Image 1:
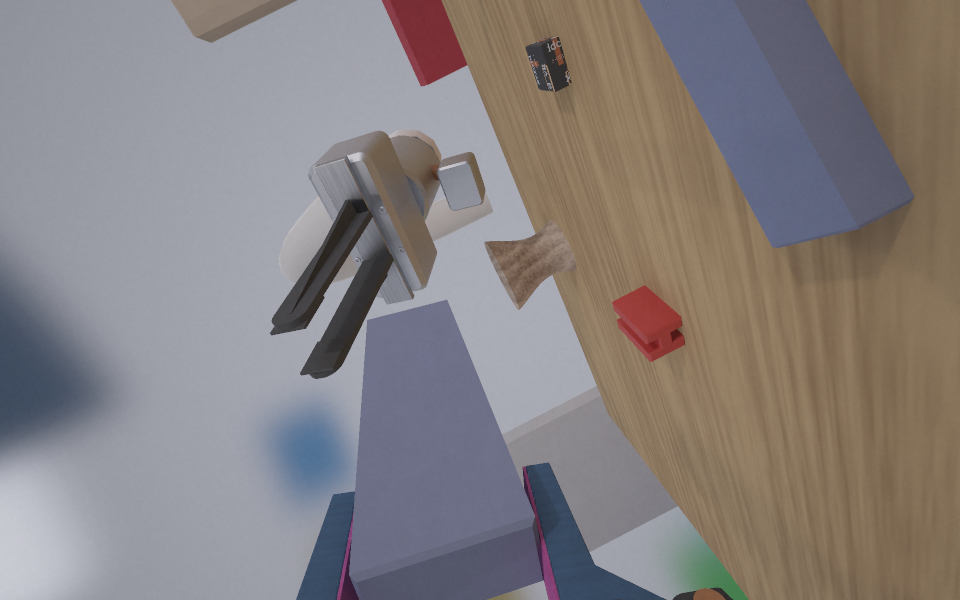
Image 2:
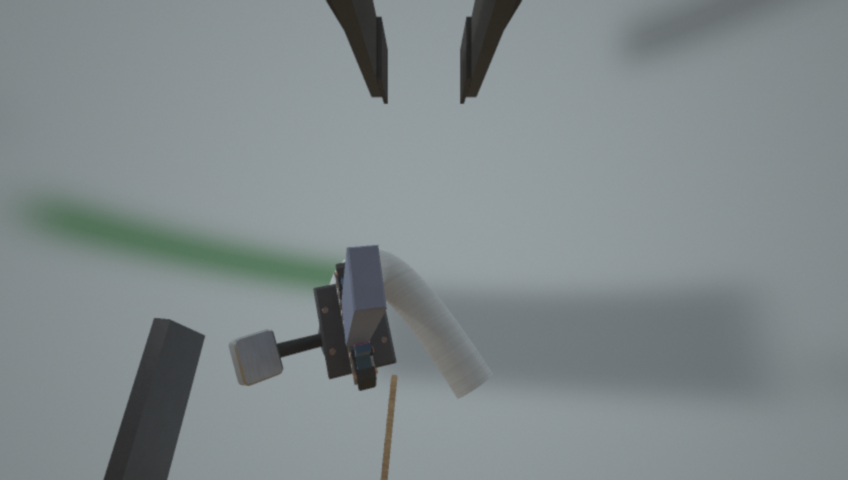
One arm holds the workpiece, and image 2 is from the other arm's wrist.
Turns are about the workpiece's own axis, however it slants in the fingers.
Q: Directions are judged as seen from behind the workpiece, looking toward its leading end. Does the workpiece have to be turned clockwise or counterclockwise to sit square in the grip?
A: Clockwise

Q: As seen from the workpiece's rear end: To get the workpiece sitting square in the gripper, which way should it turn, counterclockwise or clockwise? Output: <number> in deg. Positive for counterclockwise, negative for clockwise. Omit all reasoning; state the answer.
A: -5

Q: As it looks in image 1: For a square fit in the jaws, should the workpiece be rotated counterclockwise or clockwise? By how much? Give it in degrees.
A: Clockwise, 5°
